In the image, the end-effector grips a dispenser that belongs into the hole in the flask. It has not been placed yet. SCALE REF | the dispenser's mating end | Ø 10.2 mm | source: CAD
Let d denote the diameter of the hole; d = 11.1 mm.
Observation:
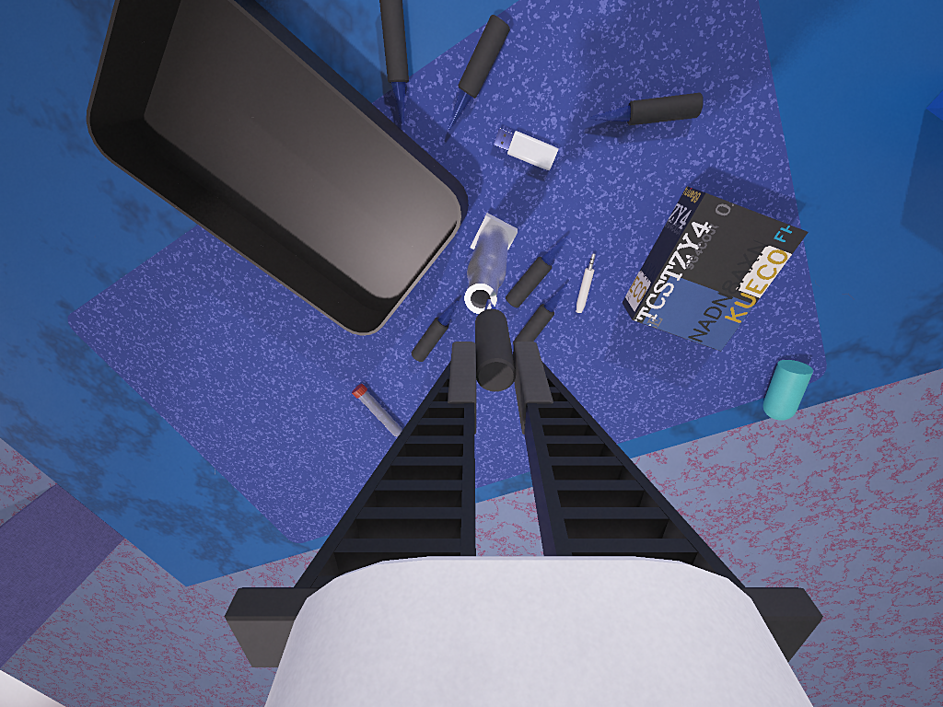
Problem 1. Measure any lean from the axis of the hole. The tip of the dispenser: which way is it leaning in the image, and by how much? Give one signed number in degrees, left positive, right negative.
5.8°
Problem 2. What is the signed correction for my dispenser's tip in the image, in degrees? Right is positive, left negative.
5.8°
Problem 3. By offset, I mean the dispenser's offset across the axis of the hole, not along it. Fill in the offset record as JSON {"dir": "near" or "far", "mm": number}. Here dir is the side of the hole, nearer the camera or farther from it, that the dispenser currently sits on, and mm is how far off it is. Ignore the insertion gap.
{"dir": "near", "mm": 2}
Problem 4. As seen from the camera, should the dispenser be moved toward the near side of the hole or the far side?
far
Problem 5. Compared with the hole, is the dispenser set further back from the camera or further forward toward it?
Further forward
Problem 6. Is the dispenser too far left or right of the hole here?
right
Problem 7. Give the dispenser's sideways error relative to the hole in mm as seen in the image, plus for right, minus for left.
+5 mm
